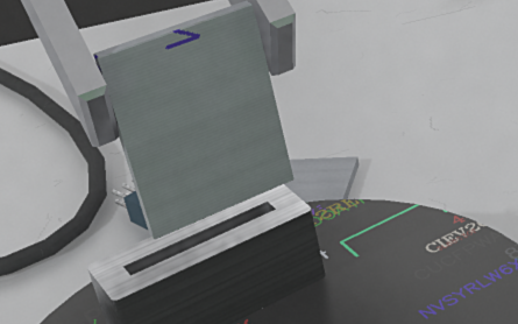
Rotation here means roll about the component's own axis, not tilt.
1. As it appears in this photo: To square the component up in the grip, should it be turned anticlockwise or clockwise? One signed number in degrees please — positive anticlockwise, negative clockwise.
-3.9

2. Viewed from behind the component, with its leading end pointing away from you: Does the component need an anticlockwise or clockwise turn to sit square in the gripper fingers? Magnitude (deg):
3.9° clockwise

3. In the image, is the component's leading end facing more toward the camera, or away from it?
away

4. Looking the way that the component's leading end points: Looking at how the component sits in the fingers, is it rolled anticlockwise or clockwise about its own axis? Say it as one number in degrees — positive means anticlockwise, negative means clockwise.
3.9
